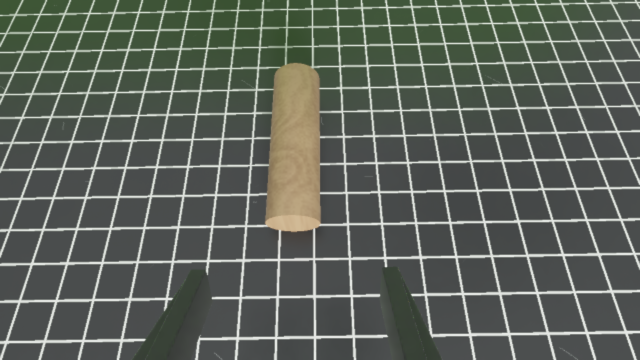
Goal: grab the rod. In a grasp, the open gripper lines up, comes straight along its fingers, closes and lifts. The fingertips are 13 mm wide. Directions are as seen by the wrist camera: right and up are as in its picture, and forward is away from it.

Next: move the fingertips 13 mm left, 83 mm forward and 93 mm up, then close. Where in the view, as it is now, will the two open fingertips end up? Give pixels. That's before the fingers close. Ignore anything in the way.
(232, 86) and (333, 84)

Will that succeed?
No.
